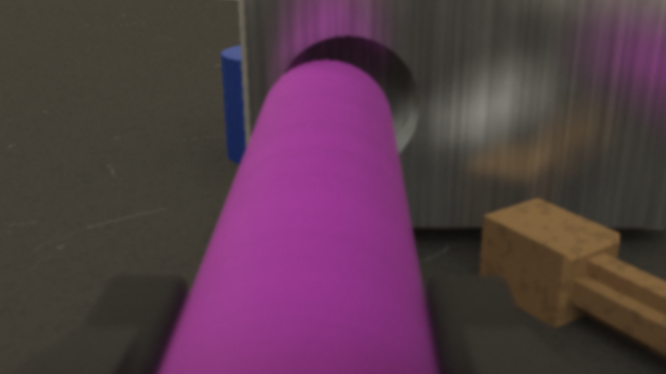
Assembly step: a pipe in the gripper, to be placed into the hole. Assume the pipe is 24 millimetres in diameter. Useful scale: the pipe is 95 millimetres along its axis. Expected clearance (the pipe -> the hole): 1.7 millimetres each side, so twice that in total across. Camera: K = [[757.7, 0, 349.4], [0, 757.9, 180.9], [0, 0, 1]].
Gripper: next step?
Move the pipe 3.8 mm right and 1.4 mm to the near side. Then slide it straight in.
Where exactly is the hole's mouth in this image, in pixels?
(347, 107)
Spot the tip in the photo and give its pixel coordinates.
(326, 125)
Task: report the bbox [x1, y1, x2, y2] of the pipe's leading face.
[261, 61, 391, 185]
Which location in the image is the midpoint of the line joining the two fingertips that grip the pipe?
(308, 314)
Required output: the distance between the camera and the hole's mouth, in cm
14.5 cm
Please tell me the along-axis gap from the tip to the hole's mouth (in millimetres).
7.5
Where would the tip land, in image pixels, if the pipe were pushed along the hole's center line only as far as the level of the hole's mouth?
(327, 113)
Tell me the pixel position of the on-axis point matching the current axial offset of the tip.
(347, 118)
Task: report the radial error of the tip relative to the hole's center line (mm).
4.0
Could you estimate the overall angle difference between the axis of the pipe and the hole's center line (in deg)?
0
